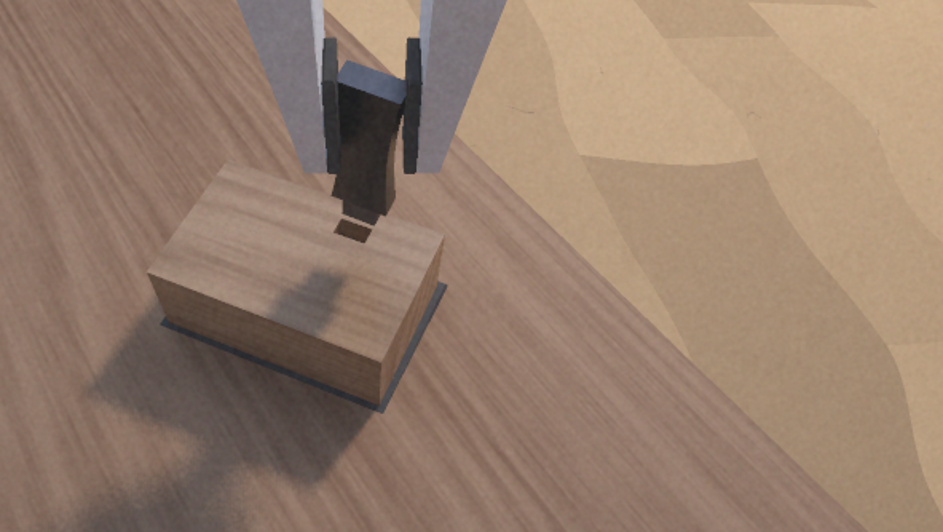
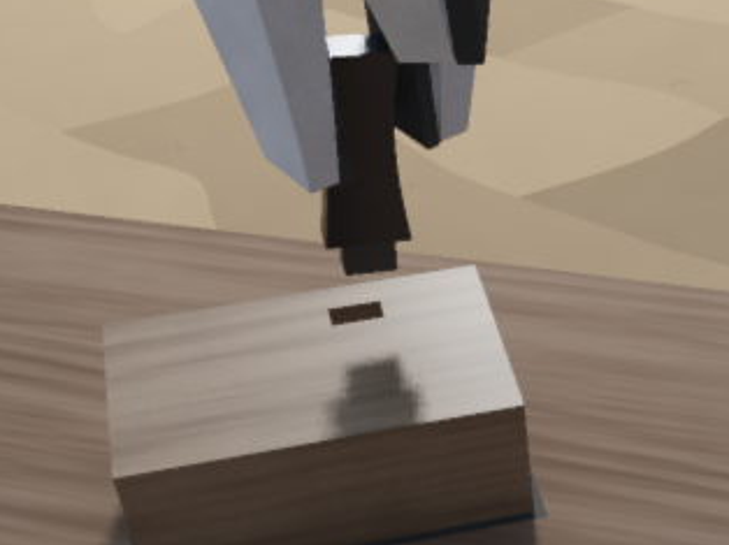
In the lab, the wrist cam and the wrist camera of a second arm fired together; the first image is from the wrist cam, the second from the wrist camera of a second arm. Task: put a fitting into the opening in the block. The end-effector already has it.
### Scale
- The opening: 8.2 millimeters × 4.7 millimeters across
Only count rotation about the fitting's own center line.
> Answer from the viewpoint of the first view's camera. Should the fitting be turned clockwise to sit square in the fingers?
No
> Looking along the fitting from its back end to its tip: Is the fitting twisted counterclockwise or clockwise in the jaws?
Clockwise
